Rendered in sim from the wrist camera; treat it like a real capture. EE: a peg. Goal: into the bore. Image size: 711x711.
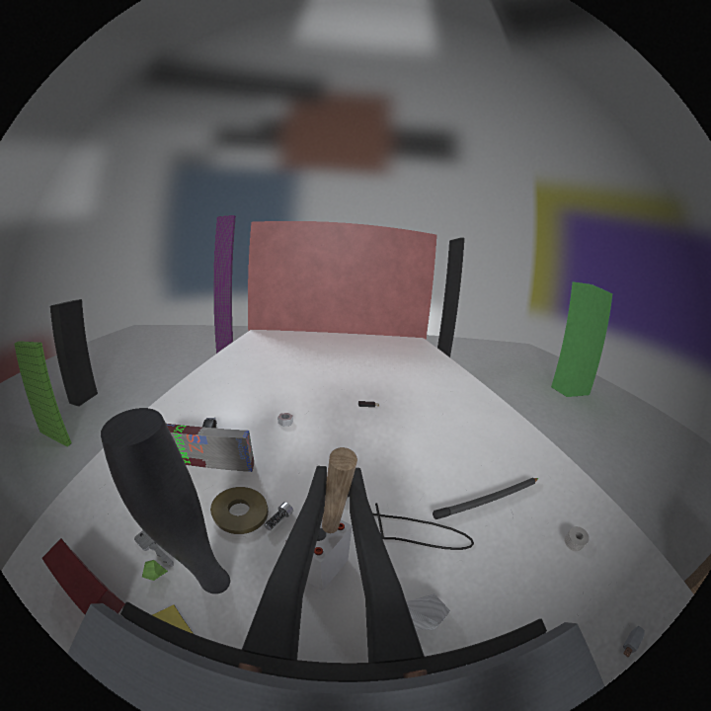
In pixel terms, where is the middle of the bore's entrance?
(317, 534)
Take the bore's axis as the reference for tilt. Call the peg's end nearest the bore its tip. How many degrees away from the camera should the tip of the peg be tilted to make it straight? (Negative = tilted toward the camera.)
-17.3°
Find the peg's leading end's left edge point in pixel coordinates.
(321, 525)
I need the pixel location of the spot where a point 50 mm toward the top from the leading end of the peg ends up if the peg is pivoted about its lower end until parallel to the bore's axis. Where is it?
(331, 470)
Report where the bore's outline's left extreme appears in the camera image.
(308, 533)
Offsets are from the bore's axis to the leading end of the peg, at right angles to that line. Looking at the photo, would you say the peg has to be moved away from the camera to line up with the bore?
No
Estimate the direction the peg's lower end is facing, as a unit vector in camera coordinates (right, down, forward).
[-0.14, 0.82, 0.56]
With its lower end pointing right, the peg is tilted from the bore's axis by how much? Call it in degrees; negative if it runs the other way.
-2.3
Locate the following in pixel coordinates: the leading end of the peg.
(330, 526)
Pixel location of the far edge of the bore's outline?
(317, 527)
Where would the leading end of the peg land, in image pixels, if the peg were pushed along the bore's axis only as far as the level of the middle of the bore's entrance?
(330, 529)
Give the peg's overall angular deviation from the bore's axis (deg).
17.4°
